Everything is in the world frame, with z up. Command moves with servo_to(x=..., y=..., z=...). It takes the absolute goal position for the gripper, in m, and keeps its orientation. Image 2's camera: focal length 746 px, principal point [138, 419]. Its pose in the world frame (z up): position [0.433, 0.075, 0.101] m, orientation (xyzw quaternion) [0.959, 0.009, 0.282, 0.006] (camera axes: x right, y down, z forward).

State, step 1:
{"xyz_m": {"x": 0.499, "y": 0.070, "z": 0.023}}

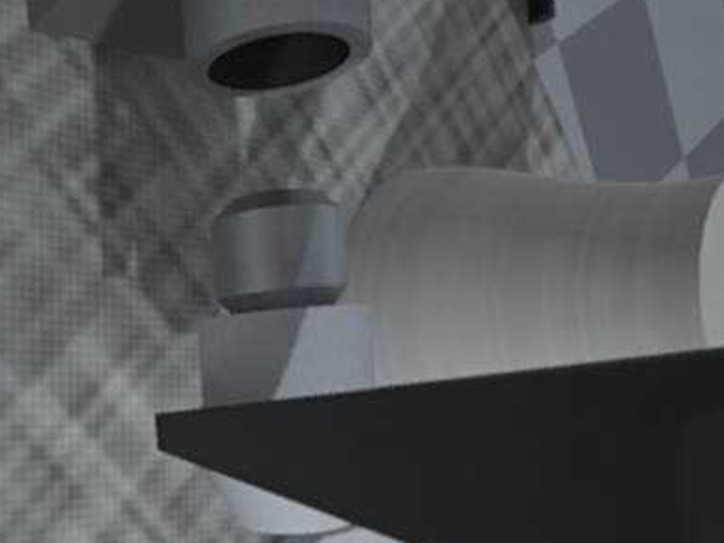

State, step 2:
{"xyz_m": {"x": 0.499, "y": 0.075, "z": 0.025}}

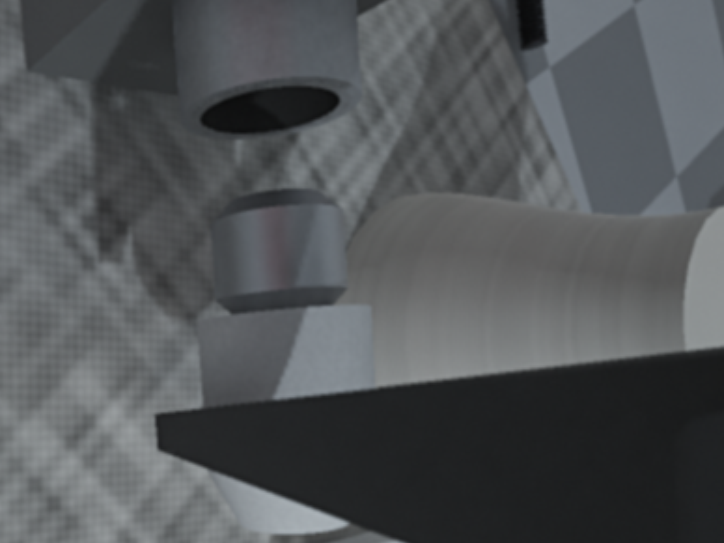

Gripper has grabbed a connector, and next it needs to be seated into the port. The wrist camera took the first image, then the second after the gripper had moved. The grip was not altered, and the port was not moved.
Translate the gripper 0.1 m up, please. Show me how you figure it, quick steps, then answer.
Now at {"x": 0.499, "y": 0.075, "z": 0.025}
Move by {"x": 0.000, "y": 0.000, "z": 0.100}
x: 0.499 + 0.000 = 0.499
y: 0.075 + 0.000 = 0.075
z: 0.025 + 0.100 = 0.125
Answer: servo_to(x=0.499, y=0.075, z=0.125)

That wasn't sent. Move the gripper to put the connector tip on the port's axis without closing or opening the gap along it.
servo_to(x=0.499, y=0.075, z=0.025)
